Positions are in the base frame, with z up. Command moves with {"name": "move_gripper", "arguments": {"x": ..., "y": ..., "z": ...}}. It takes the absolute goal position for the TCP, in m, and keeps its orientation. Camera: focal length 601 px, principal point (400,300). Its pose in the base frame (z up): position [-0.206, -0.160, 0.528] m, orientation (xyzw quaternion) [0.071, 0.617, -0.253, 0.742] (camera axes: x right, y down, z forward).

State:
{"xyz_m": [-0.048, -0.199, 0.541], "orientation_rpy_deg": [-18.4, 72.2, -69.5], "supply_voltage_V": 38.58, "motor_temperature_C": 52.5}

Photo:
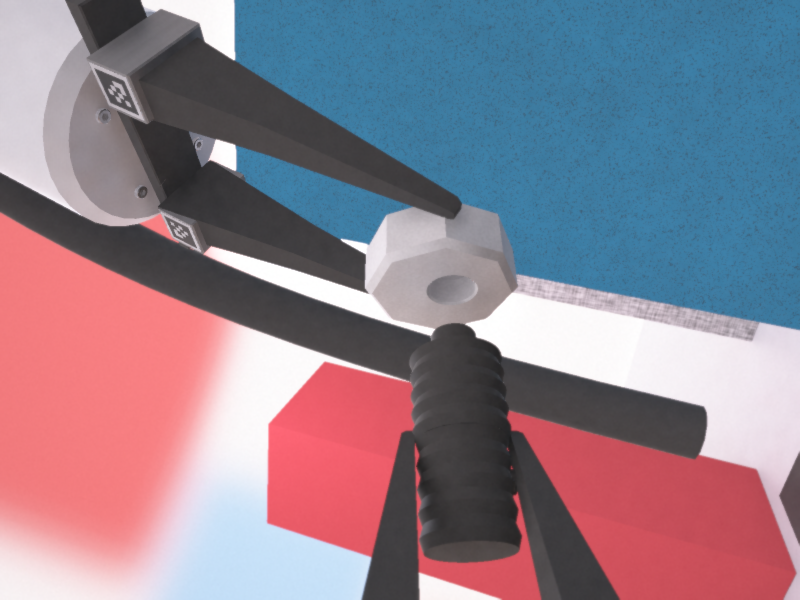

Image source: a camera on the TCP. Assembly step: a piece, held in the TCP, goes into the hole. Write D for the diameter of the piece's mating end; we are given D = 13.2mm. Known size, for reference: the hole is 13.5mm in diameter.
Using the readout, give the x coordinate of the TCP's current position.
-0.048 m

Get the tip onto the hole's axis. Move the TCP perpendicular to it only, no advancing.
{"name": "move_gripper", "arguments": {"x": -0.056, "y": -0.200, "z": 0.541}}
